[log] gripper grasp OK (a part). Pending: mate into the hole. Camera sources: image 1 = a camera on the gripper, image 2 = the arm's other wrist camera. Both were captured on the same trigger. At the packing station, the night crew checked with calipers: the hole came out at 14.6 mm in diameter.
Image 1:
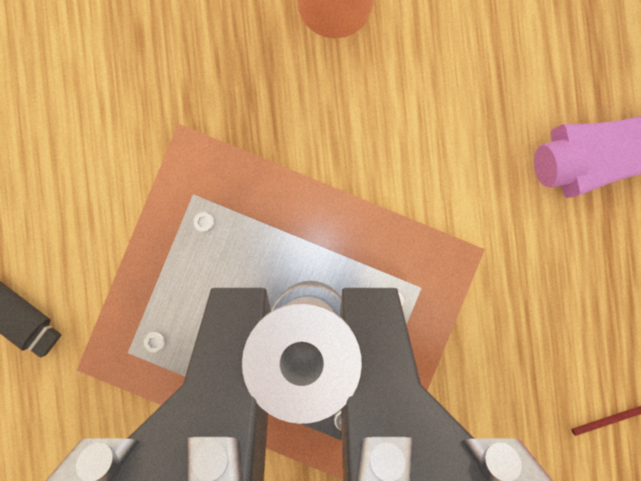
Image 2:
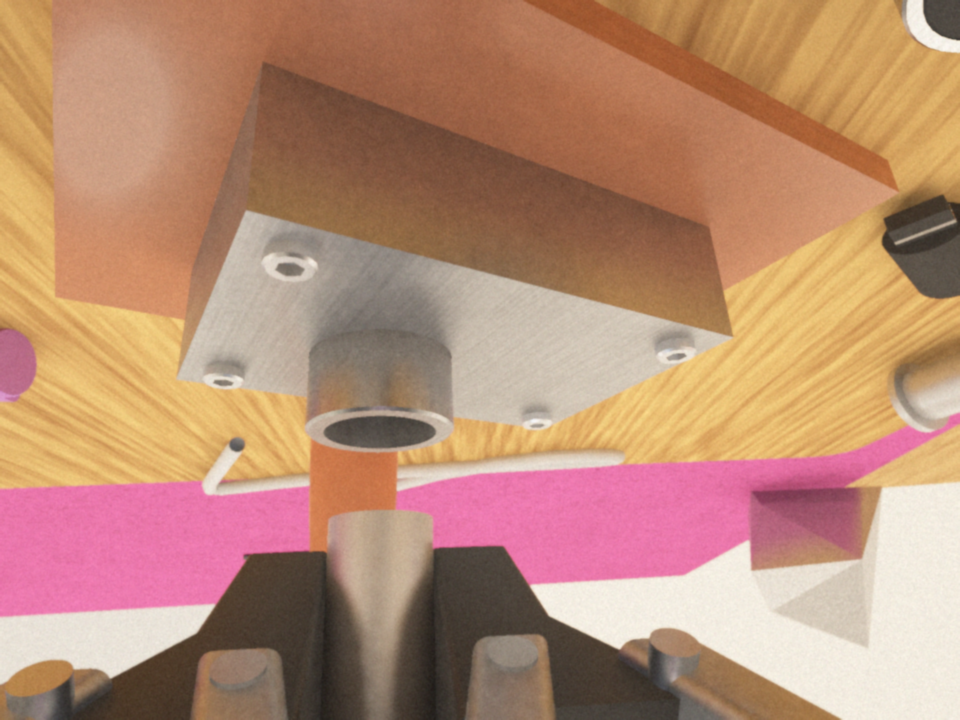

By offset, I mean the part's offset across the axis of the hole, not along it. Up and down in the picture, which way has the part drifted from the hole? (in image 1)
Up

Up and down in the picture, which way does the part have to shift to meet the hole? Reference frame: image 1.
Down
